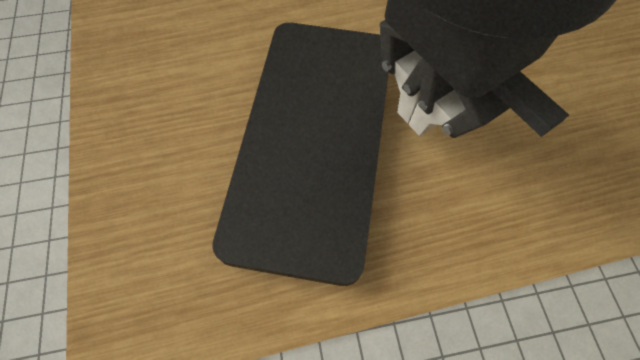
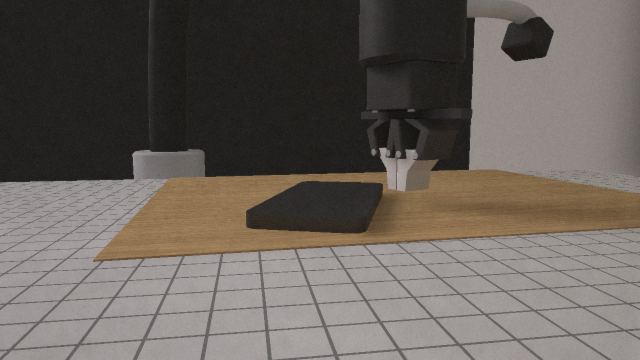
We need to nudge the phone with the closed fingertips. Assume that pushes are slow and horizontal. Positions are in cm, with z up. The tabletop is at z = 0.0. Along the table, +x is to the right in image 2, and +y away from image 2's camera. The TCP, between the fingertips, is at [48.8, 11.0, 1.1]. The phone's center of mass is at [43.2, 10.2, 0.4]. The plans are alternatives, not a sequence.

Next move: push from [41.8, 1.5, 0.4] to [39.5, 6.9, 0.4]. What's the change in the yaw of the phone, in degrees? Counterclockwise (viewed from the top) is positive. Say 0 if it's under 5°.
-22

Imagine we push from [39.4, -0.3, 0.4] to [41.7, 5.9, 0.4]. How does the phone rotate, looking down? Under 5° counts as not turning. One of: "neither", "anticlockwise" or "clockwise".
neither

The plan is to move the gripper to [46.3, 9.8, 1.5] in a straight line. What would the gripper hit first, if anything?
Nothing

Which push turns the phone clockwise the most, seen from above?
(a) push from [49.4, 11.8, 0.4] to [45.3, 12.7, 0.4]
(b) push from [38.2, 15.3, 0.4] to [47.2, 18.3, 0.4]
(b)

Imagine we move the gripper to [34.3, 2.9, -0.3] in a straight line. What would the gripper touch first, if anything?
The phone

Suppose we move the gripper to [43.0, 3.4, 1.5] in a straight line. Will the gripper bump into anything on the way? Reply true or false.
false
